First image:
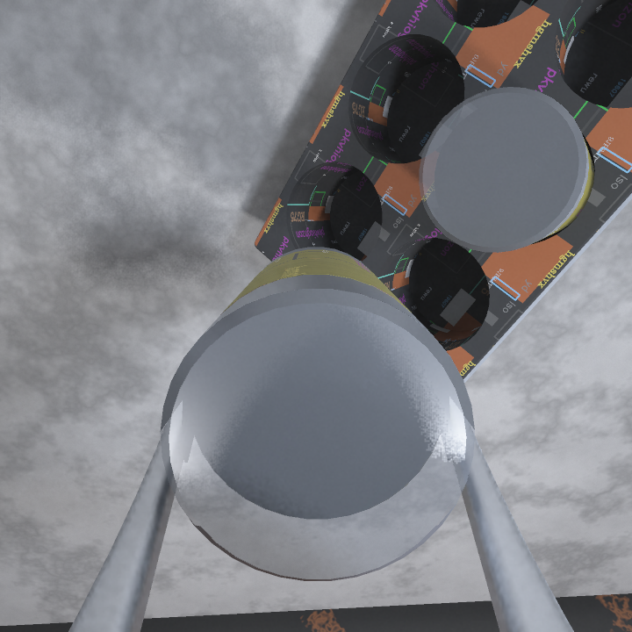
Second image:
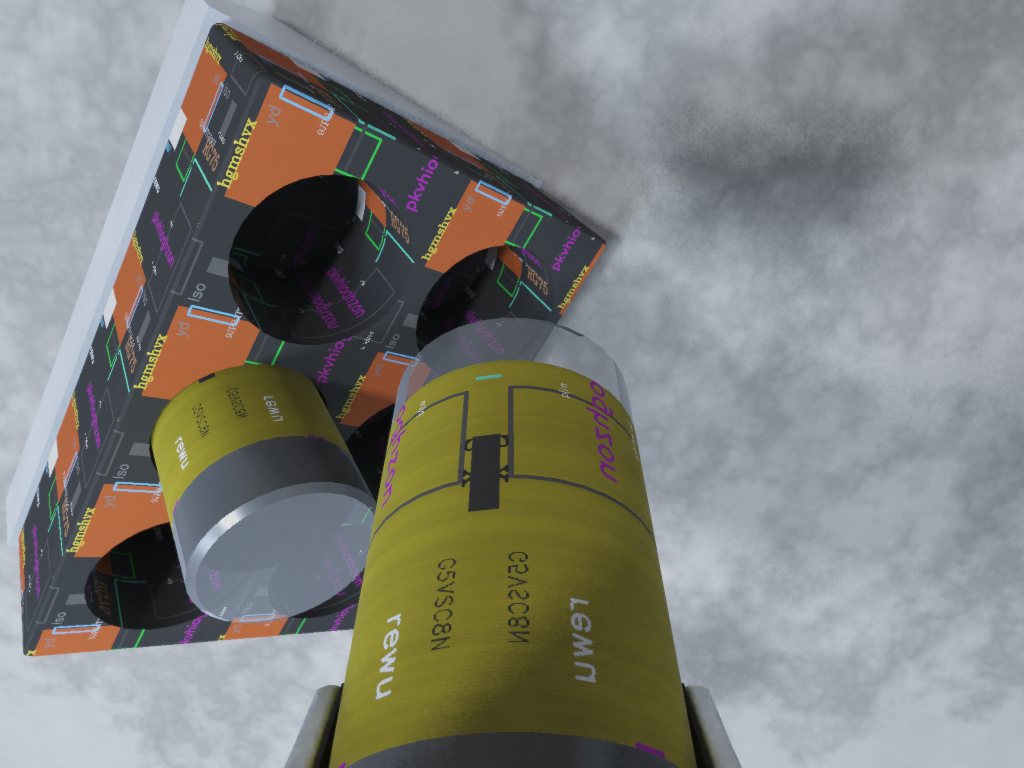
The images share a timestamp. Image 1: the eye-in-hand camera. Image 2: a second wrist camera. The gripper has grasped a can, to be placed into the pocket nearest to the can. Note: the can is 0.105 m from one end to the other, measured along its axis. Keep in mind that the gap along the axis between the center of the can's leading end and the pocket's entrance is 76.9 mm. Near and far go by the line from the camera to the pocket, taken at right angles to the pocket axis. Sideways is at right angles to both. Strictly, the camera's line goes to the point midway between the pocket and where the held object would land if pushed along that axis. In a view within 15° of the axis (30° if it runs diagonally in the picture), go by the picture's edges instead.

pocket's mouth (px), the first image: (429, 296)
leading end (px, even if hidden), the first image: (315, 319)
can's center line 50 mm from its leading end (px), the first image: (316, 356)
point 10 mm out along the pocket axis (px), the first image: (422, 299)
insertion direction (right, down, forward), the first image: [0.50, -0.18, 0.85]
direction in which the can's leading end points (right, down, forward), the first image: [0.01, -0.20, 0.98]
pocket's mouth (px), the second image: (327, 265)
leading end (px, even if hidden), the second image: (512, 404)
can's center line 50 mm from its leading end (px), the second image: (512, 596)
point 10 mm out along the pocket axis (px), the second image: (338, 282)
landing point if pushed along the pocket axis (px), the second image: (388, 253)
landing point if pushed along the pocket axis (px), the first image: (391, 290)
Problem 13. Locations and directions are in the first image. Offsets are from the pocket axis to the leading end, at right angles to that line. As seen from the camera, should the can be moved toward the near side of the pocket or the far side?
near
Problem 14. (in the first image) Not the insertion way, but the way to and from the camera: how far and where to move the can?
16.4 mm closer to the camera
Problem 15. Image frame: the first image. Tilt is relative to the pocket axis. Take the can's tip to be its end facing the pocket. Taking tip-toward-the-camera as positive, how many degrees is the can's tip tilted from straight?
-27 degrees
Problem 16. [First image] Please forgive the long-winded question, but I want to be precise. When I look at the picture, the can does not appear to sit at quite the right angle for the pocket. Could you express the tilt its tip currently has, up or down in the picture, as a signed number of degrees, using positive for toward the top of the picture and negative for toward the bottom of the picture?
+12°
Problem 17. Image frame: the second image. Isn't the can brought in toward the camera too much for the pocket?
No
